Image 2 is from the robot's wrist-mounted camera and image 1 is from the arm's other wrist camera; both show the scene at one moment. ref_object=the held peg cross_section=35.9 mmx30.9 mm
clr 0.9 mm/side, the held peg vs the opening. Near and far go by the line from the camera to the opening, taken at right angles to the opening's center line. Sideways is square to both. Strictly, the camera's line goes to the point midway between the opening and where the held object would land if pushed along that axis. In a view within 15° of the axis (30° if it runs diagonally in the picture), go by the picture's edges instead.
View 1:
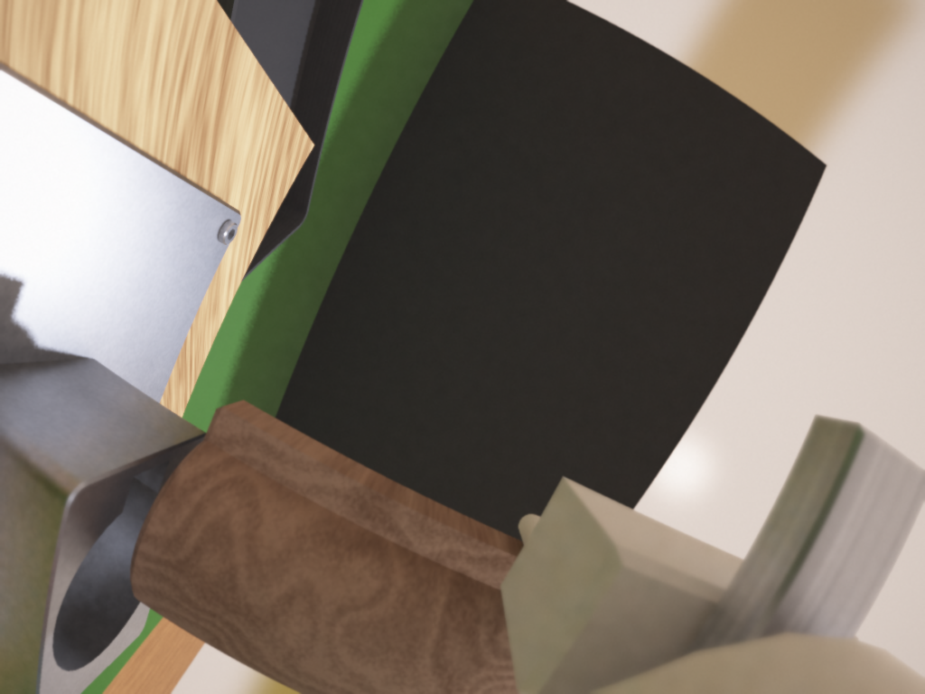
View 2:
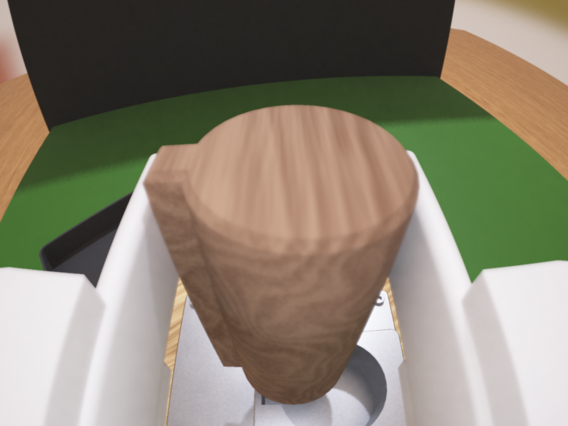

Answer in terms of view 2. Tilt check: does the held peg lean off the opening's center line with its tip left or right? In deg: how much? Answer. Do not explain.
0°
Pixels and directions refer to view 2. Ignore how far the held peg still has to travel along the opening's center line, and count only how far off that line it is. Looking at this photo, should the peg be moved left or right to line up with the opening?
It should be moved right.
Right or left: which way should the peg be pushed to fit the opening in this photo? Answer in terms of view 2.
It should be pushed to the right.
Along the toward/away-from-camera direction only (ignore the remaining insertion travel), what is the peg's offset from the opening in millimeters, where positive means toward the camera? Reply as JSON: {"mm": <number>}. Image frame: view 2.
{"mm": -6.0}
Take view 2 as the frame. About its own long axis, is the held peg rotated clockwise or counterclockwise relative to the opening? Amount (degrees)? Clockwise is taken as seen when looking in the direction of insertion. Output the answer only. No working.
0°
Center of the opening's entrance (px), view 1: (117, 584)
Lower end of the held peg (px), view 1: (182, 514)
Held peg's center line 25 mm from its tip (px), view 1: (323, 594)
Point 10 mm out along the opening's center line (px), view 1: (171, 621)
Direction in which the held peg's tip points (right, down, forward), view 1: [-0.89, -0.46, -0.03]
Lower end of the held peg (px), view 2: (293, 356)
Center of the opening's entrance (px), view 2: (333, 387)
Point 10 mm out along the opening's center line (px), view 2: (338, 378)
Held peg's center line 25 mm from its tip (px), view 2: (294, 319)
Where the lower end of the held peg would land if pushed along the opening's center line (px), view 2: (292, 359)
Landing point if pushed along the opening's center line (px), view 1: (166, 504)
